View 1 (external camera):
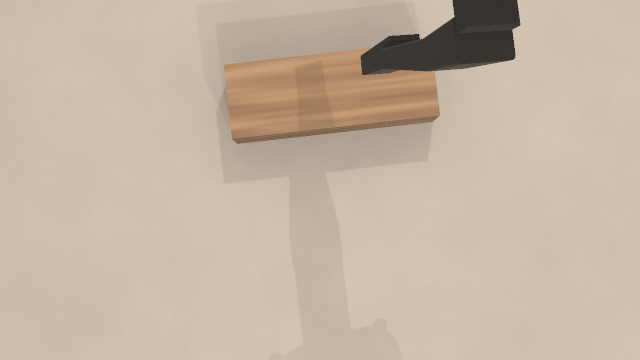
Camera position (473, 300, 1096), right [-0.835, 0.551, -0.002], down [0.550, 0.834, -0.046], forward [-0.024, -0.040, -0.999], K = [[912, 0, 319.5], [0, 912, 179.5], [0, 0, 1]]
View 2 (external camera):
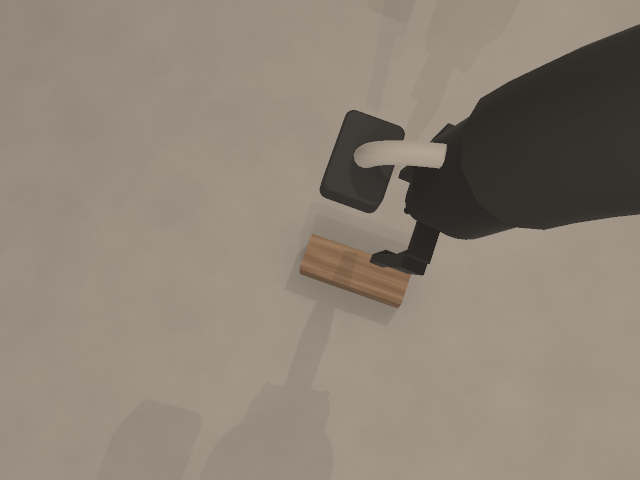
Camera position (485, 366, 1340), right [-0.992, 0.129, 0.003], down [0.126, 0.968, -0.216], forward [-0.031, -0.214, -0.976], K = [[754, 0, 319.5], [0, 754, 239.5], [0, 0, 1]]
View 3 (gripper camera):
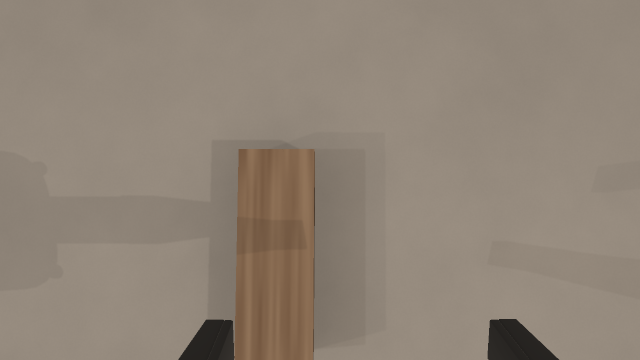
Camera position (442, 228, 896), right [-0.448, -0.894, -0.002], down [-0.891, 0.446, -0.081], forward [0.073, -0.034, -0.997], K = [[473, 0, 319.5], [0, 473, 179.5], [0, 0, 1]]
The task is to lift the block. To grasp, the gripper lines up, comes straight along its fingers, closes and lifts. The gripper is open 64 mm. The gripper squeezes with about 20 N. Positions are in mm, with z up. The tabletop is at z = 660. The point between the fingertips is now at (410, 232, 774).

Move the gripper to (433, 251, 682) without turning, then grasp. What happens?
It's held firmly, and lifts cleanly.

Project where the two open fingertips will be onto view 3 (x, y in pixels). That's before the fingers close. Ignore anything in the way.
(211, 260) and (354, 260)
